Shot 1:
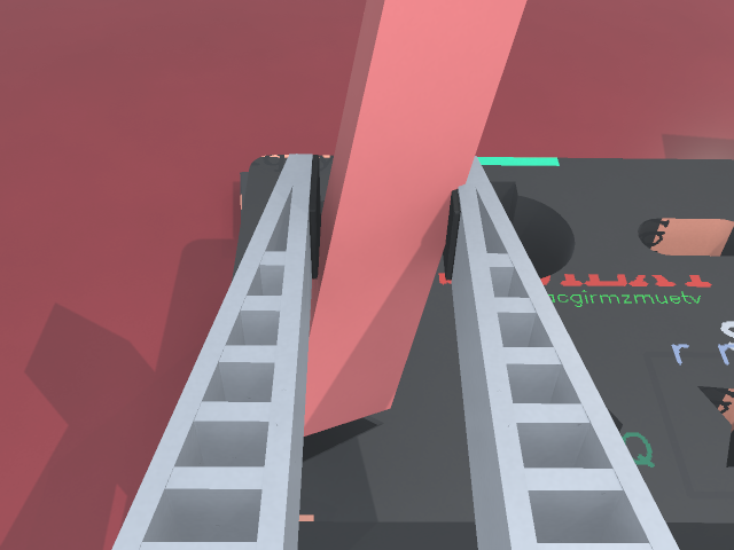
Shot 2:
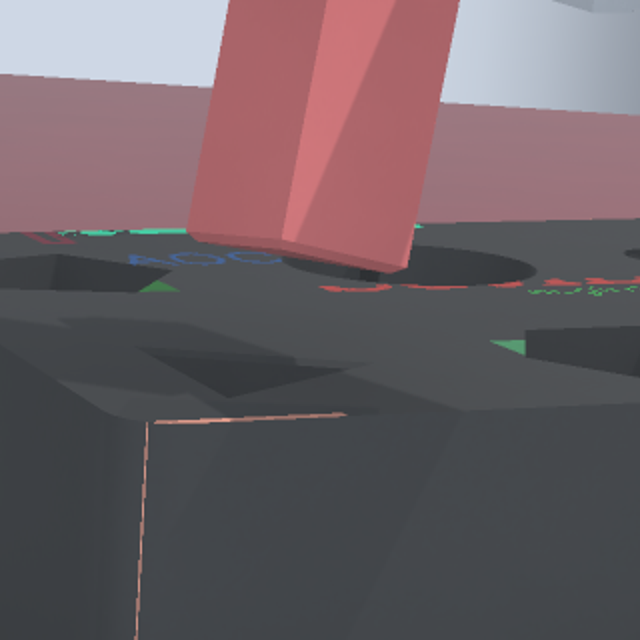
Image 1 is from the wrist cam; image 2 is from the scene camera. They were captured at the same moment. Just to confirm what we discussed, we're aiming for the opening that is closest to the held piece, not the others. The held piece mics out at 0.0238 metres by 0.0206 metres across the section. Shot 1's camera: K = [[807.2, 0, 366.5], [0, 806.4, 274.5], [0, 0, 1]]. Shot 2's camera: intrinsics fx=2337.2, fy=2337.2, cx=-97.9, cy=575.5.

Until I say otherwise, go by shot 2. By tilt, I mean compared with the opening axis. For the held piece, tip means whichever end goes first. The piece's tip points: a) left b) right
a
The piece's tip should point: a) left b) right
b
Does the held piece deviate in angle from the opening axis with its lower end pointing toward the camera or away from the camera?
toward
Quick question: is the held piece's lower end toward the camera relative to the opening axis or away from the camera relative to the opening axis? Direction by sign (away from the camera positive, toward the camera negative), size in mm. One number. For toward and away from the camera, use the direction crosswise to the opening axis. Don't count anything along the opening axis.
-2.5
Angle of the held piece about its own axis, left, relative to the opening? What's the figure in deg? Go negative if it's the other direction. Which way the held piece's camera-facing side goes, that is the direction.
0
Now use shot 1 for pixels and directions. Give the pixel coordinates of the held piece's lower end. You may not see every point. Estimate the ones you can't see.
x=322, y=402
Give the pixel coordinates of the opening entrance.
x=313, y=422
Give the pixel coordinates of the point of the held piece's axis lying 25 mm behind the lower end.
x=346, y=310
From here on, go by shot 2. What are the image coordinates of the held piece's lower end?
x=289, y=254
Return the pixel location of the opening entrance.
x=245, y=368
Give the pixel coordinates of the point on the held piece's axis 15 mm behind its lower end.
x=316, y=110
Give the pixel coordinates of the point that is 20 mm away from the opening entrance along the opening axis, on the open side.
x=257, y=180
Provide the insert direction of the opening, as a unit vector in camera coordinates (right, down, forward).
[-0.02, 0.96, 0.29]
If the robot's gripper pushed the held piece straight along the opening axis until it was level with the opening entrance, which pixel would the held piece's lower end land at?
x=280, y=375
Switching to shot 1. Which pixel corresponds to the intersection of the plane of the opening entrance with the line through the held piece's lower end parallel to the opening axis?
x=323, y=438
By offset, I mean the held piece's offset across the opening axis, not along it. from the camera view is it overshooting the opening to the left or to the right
to the right
